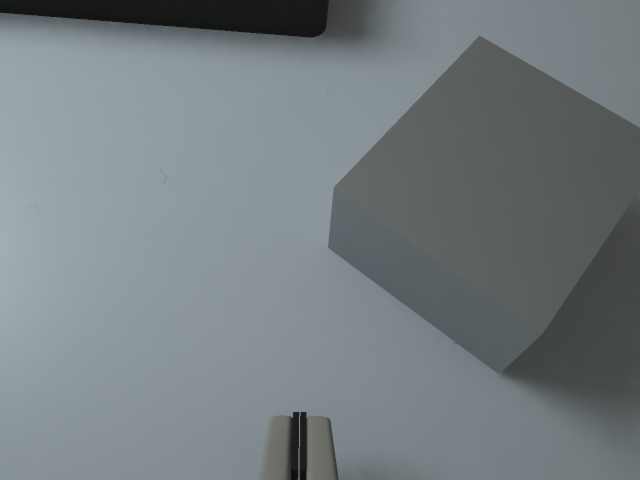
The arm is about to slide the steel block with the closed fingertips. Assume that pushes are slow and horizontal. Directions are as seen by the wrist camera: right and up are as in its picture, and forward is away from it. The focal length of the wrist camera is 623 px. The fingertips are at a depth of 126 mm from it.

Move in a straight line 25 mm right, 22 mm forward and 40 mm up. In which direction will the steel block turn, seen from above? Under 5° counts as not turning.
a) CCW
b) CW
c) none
b

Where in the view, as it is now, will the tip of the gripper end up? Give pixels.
[409, 236]

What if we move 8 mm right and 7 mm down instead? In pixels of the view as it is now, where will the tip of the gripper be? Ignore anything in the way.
[339, 471]

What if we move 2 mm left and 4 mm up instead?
[291, 413]
